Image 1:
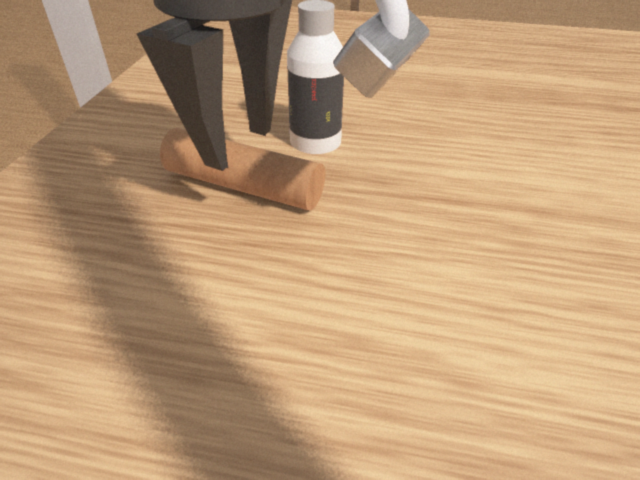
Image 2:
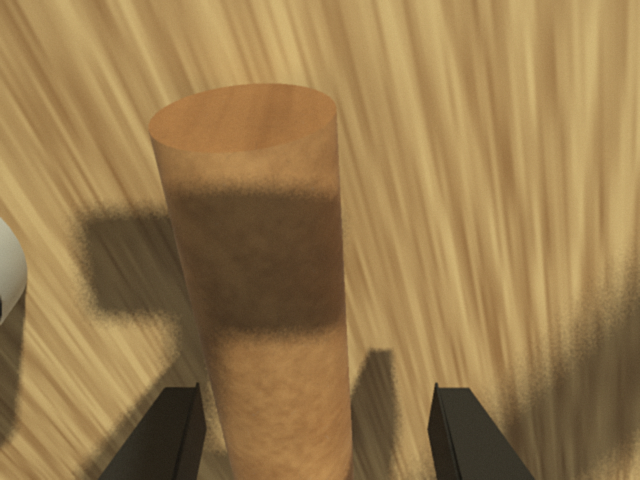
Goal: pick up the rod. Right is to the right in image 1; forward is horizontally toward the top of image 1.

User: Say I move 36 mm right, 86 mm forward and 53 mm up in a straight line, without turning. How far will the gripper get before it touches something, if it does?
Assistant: About 52 mm
